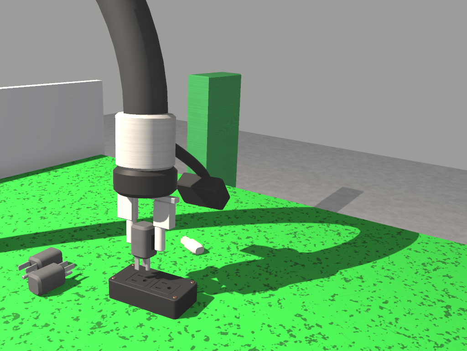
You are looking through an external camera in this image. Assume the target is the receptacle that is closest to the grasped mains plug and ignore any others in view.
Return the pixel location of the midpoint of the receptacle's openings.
[140, 279]

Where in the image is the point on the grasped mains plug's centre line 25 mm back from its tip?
[144, 249]

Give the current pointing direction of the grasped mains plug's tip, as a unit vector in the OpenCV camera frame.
[-0.04, 0.98, 0.19]

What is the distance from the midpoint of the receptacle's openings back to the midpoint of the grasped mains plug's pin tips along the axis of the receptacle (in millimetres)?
12.0

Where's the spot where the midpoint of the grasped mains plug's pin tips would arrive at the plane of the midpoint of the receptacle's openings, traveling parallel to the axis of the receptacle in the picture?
[144, 278]

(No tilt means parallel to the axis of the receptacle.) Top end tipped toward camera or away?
away

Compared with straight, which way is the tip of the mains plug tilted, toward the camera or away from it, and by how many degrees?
Toward the camera, 6°

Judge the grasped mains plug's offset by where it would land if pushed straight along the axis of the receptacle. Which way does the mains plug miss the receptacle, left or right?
right

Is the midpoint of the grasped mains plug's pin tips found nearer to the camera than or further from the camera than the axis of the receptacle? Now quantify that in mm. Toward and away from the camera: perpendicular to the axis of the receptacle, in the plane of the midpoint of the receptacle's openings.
Hard to tell from this view: somewhere between 4.0 mm nearer and 7.0 mm further. A closer look or another angle would help.

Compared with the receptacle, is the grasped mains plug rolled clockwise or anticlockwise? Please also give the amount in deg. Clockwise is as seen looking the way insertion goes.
Unclear from this view: probably between 9 degrees clockwise and 24 degrees anticlockwise. I'd look again from closer, or from another side.

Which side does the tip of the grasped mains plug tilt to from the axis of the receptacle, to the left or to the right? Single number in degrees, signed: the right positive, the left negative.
-1
